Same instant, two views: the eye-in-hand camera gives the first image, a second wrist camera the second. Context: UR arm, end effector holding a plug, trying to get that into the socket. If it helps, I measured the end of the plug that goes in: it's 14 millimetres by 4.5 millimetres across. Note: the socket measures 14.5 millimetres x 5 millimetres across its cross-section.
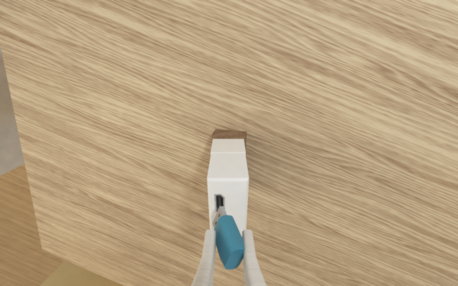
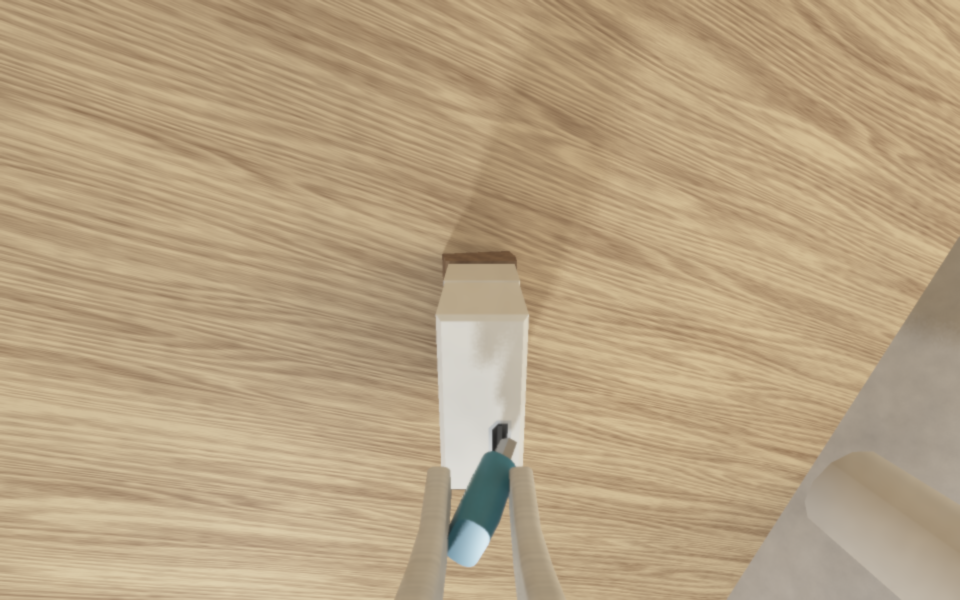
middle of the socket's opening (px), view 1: [219, 203]
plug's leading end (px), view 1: [219, 214]
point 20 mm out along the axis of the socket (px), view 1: [218, 227]
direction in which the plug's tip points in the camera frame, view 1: [-0.30, -0.41, 0.86]
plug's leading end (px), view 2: [501, 454]
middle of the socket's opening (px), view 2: [499, 442]
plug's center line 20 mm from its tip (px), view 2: [481, 504]
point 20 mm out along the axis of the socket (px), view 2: [502, 489]
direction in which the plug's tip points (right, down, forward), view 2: [0.30, -0.31, 0.90]
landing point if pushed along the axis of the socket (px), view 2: [500, 437]
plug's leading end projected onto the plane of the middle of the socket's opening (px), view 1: [219, 205]
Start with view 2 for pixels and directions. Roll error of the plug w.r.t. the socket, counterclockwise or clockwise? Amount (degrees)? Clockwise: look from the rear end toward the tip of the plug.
22° clockwise
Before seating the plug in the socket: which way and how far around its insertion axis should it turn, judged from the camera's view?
counterclockwise 22°
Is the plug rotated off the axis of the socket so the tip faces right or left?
right
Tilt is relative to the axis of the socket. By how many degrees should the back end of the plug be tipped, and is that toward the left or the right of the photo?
18°, toward the right.
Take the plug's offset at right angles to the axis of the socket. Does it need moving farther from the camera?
Yes.
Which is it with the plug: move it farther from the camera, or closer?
Move it farther from the camera, 2 mm.
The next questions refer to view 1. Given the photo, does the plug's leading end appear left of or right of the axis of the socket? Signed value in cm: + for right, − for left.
0.0
